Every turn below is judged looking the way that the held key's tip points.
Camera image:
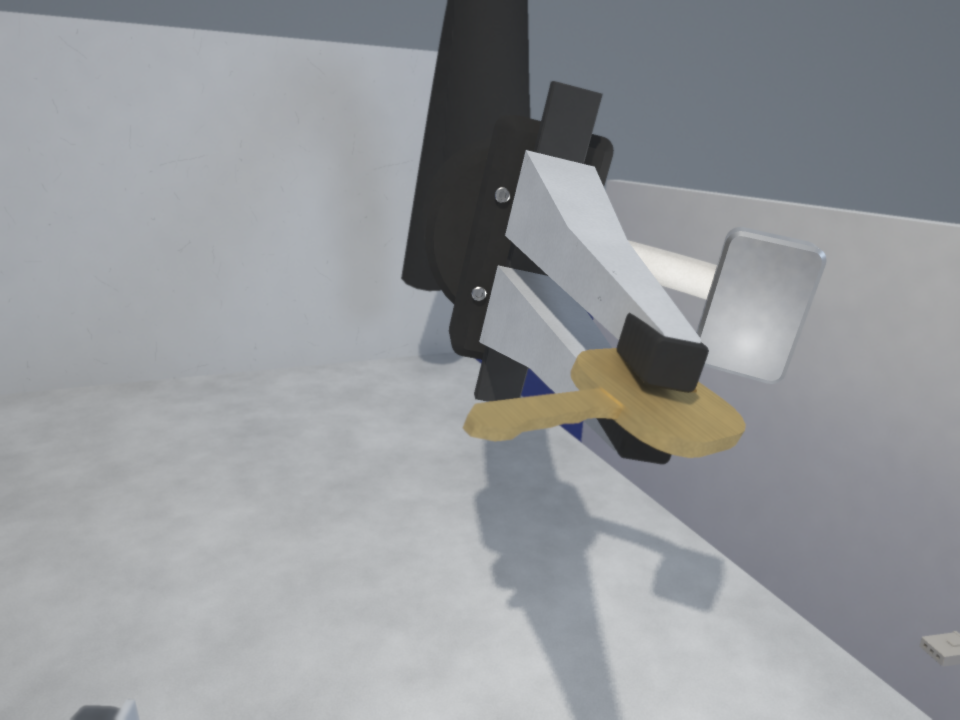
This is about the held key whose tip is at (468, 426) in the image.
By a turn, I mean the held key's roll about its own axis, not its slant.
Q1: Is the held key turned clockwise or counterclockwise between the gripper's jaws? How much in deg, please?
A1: Counterclockwise, 9.5 degrees
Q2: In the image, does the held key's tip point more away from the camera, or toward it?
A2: Toward
